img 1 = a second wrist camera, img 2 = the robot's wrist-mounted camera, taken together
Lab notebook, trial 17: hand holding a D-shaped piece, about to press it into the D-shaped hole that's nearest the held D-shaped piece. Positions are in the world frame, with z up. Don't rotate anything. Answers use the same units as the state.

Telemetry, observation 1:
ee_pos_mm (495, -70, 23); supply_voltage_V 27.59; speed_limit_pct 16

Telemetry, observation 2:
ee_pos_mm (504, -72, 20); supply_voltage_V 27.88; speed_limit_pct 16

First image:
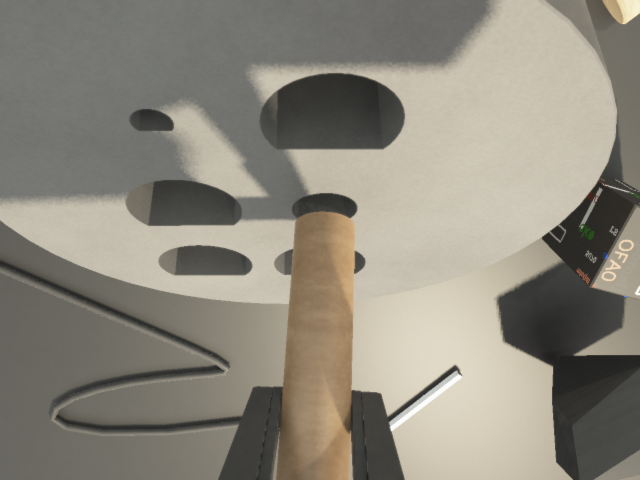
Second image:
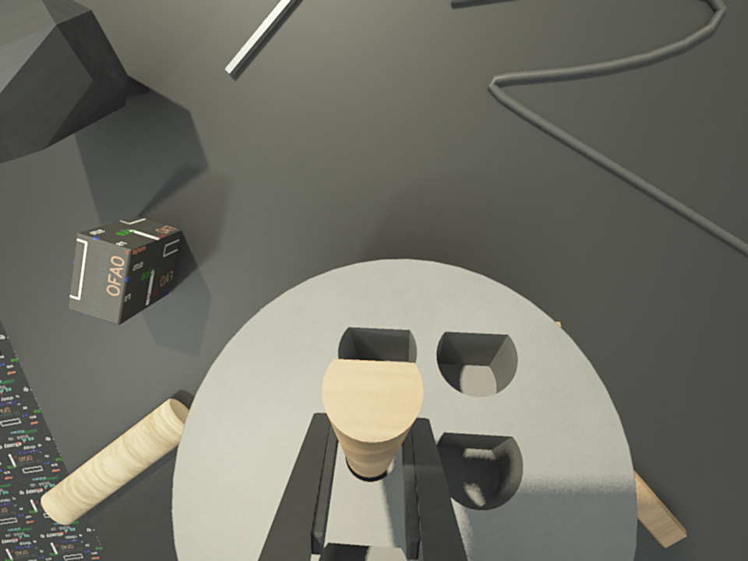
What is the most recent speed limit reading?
16%
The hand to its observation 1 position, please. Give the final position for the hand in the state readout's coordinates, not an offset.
(495, -70, 23)
